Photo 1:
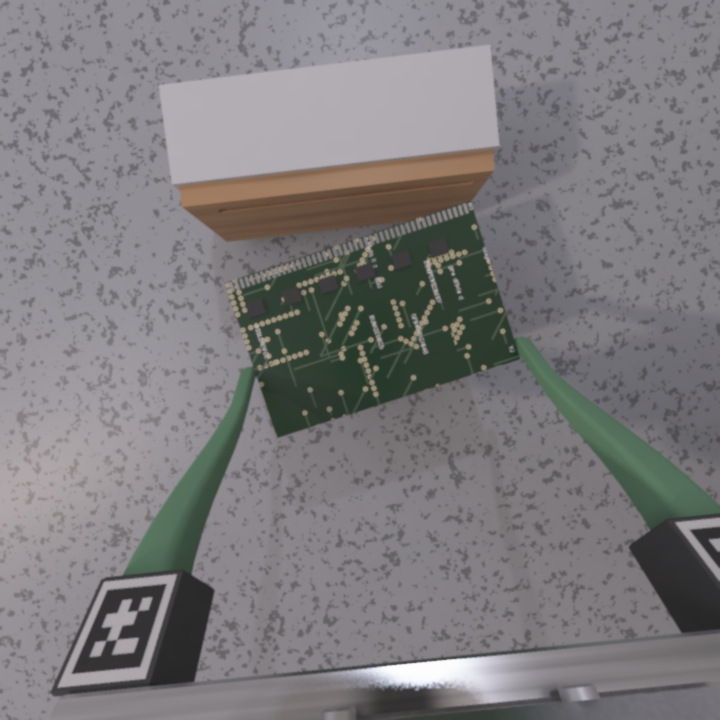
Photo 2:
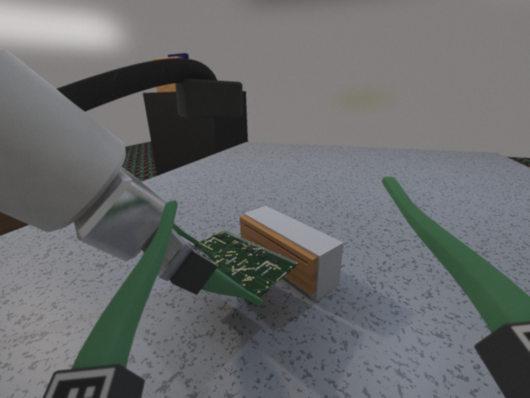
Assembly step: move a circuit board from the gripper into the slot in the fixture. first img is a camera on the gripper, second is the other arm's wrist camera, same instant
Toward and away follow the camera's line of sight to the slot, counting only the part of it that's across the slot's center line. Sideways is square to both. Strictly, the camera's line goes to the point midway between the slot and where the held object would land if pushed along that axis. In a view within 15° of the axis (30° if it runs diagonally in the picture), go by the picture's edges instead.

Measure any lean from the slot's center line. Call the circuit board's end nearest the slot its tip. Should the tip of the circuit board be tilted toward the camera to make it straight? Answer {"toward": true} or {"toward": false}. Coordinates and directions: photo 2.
{"toward": true}
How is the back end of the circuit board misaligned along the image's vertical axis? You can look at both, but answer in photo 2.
Tilted down
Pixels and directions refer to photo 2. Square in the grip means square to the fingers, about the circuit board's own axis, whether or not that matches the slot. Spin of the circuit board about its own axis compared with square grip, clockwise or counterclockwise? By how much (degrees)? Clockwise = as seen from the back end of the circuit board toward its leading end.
0°
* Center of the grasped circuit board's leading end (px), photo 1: [346, 242]
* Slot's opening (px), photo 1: [345, 197]
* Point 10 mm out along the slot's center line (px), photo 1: [348, 224]
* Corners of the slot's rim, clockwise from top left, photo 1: [224, 209], [467, 181], [465, 184], [226, 212]
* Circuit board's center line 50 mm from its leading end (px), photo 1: [388, 371]
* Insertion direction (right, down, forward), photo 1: [-0.11, -0.99, -0.04]
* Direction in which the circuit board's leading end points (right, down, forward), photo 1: [-0.31, -0.95, -0.02]
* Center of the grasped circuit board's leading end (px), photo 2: [257, 244]
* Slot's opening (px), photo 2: [271, 241]
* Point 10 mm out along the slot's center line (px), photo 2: [264, 245]
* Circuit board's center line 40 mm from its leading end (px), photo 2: [226, 264]
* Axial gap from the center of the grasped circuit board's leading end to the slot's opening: 18 mm
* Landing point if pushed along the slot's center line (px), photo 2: [270, 238]
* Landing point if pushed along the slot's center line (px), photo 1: [341, 193]
